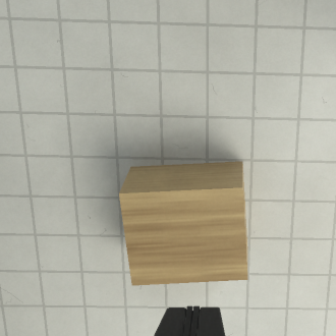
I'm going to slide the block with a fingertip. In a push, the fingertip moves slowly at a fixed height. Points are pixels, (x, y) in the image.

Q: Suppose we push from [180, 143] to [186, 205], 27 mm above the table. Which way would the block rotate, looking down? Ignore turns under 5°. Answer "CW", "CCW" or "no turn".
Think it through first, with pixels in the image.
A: In the image, it goes mostly down.
The center of mass is at [188, 222]. Projected to the push's height, it's at [187, 229].
The push's line passes through the center of mass.
Pushing down, through the center of mass, slides it with almost no turn.
Answer: no turn
